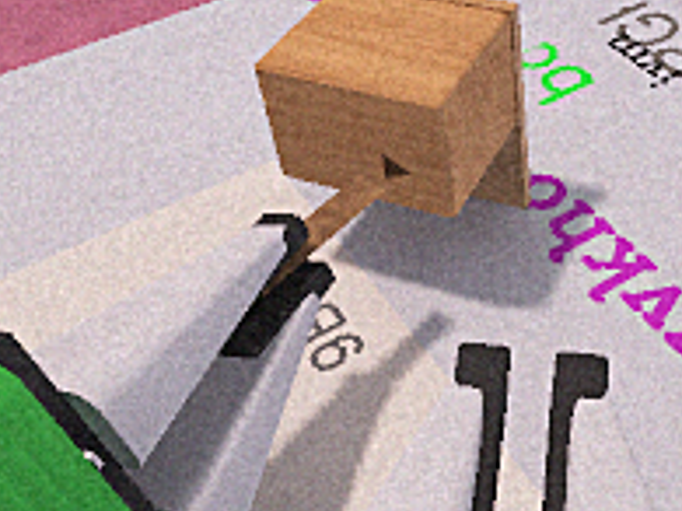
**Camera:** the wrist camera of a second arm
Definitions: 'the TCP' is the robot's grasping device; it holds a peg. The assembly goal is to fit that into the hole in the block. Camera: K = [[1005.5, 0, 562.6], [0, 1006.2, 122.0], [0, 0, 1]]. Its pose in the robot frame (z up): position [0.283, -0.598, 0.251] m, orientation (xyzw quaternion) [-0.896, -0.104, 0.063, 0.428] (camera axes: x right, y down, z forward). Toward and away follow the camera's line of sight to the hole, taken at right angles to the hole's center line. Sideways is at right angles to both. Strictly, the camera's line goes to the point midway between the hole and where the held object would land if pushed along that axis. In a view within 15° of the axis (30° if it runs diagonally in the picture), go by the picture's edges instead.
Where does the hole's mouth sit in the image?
[393, 169]
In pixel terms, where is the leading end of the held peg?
[372, 187]
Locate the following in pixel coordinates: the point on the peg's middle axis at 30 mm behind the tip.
[297, 252]
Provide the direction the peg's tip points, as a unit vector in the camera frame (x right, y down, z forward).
[0.57, -0.55, 0.61]
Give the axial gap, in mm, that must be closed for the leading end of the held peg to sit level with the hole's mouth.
9.4 mm
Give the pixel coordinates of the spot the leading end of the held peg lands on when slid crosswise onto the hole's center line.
[377, 189]
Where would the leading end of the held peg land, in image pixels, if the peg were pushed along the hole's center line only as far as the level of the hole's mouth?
[388, 167]
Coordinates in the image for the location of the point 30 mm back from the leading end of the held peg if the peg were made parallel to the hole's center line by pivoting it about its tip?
[318, 259]
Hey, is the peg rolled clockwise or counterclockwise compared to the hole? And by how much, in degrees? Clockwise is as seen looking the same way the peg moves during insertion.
Unclear from this view: probably between 6° counterclockwise and 45° counterclockwise. A closer look or another angle would help.
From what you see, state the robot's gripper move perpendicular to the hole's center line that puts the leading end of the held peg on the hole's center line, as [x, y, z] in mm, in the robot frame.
[1.7, -0.2, -0.1]
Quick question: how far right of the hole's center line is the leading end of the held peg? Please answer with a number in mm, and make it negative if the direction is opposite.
-1.5
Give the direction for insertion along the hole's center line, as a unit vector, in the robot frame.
[0.12, 0.99, 0.00]
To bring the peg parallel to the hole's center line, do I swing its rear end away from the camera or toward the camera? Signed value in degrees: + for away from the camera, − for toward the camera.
-9
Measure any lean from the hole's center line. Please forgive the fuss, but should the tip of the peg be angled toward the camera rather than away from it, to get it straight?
No
